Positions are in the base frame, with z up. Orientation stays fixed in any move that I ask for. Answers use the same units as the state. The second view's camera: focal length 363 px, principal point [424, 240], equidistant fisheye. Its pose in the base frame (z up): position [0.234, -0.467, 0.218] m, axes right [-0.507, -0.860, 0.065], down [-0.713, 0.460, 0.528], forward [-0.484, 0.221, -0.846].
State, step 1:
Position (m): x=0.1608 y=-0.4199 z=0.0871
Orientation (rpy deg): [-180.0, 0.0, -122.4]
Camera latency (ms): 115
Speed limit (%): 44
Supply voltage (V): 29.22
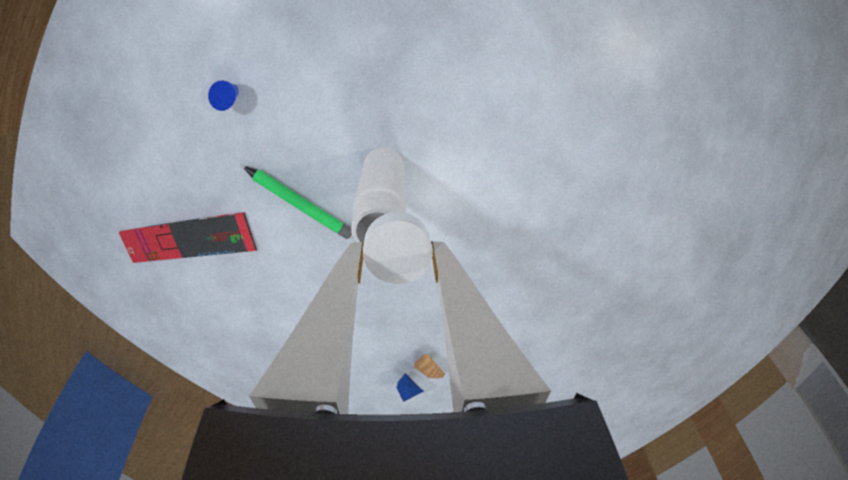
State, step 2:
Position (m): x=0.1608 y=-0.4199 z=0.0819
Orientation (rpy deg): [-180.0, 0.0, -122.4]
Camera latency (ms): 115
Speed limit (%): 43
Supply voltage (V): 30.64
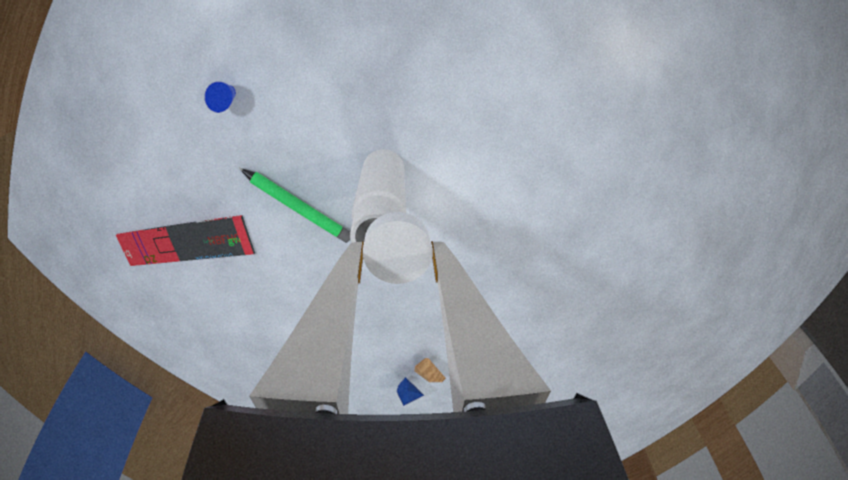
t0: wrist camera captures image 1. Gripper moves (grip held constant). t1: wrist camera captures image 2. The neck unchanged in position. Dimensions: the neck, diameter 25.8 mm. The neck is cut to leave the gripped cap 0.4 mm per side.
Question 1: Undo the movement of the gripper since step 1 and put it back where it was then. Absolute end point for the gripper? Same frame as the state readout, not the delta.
x=0.1608 y=-0.4199 z=0.0871
